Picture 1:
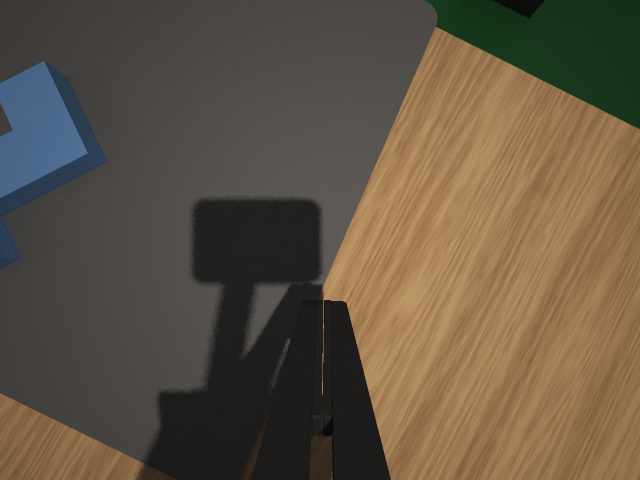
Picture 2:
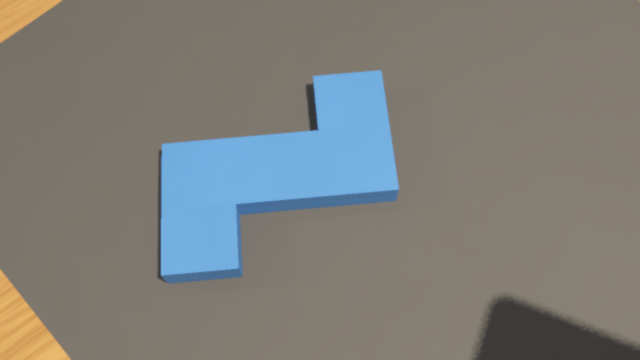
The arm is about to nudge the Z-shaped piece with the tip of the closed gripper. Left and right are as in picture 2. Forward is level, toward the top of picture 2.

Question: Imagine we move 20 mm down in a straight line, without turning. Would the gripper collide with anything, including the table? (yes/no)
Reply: no
